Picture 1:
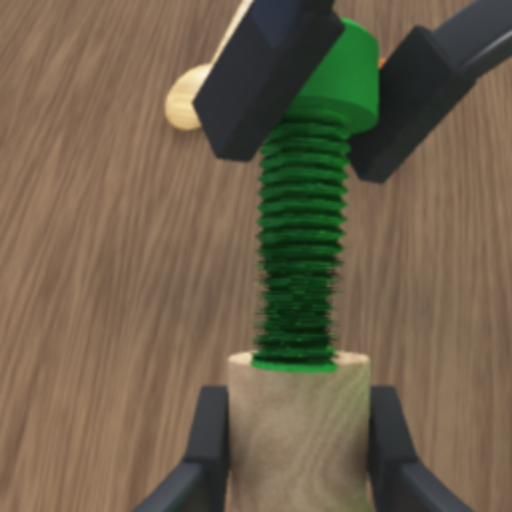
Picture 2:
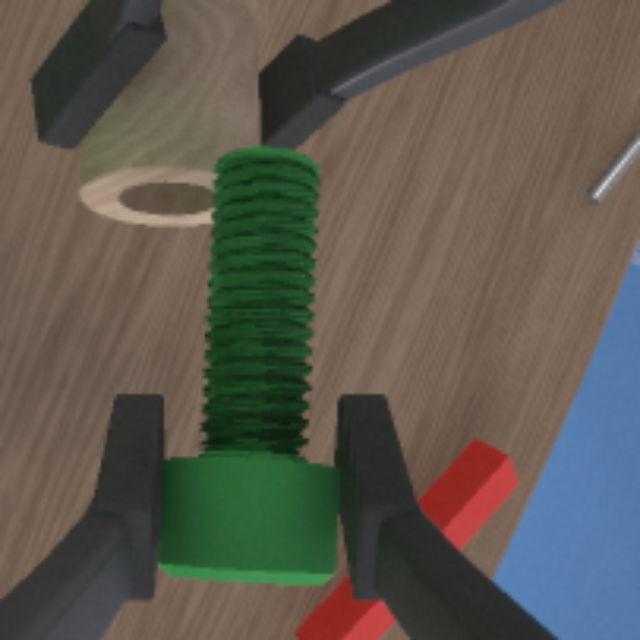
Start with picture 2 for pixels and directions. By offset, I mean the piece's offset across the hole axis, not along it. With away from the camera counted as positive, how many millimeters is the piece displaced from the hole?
-17.3 mm

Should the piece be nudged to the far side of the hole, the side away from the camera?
Yes

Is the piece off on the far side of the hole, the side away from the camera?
No

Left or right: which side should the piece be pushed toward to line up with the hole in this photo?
left

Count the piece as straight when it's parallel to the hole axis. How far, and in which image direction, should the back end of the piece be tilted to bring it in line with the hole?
3° to the right

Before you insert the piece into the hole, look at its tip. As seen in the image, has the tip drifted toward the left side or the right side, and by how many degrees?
The right side, 3 degrees

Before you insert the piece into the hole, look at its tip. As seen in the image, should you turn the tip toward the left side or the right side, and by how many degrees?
The left side, 3 degrees
